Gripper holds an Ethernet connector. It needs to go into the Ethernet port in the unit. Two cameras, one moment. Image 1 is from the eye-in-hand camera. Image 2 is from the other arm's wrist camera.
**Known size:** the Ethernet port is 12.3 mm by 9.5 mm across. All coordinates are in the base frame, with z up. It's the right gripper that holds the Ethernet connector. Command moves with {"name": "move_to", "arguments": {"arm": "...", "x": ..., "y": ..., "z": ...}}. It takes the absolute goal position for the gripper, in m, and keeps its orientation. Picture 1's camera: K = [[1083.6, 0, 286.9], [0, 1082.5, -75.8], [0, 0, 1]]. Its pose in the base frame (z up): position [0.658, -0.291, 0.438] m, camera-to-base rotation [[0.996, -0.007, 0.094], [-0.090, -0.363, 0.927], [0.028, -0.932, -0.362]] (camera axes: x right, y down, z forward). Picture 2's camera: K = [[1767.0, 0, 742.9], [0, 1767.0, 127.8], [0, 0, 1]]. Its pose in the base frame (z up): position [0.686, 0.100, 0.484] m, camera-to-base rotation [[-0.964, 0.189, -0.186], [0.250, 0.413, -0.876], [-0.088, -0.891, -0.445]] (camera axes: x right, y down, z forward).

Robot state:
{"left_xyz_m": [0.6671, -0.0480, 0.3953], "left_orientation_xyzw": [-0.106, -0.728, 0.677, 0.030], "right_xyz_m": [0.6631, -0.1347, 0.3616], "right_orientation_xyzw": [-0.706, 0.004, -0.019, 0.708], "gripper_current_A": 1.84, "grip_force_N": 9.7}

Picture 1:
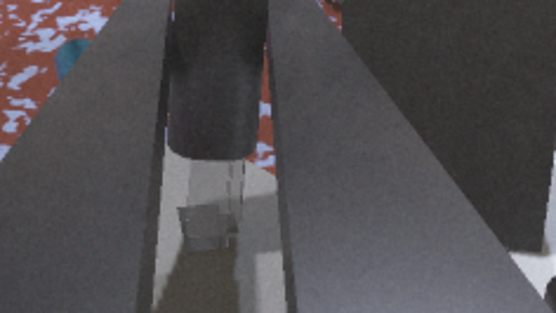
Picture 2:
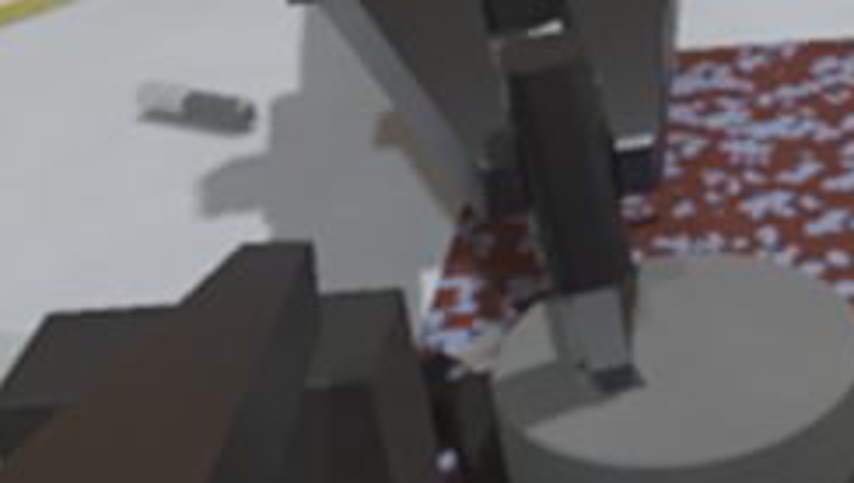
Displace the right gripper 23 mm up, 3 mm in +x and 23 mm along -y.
{"name": "move_to", "arguments": {"arm": "right", "x": 0.6661, "y": -0.1577, "z": 0.3846}}
